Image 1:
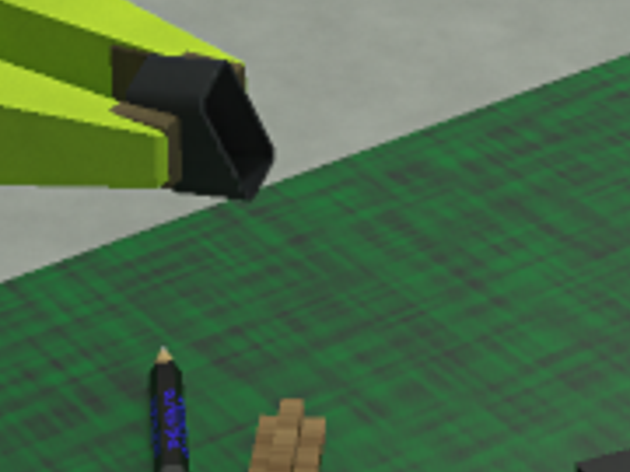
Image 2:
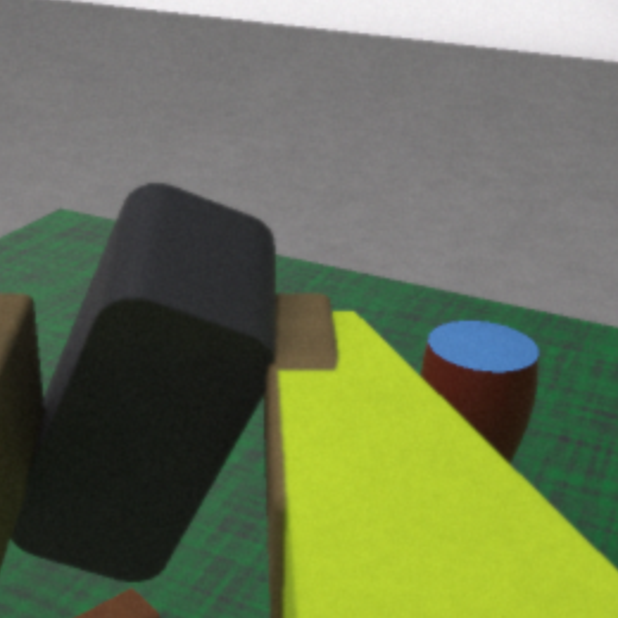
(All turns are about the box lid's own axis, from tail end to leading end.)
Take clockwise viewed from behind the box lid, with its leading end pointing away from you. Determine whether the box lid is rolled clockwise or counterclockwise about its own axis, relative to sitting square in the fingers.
clockwise
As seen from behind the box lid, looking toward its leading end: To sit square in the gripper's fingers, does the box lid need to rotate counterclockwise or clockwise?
counterclockwise
